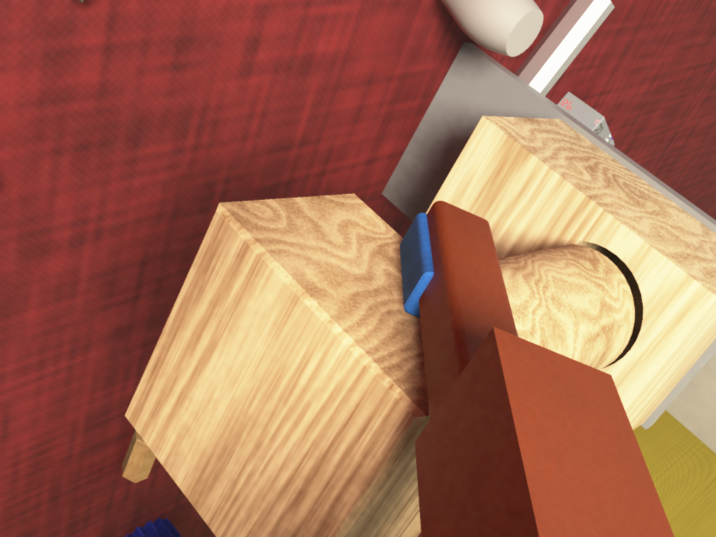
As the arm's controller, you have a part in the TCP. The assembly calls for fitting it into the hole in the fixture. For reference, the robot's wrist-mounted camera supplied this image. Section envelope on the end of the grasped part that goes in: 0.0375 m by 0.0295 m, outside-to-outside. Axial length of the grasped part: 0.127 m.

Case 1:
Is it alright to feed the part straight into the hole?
Yes. It's lined up and straight, so push it straight in.
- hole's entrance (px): (578, 306)
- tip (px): (570, 308)
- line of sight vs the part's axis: 27°
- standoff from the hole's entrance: 5.6 mm
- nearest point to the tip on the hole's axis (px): (570, 308)
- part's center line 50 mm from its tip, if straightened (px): (479, 340)
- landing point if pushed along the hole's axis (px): (579, 306)
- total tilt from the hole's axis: 0°
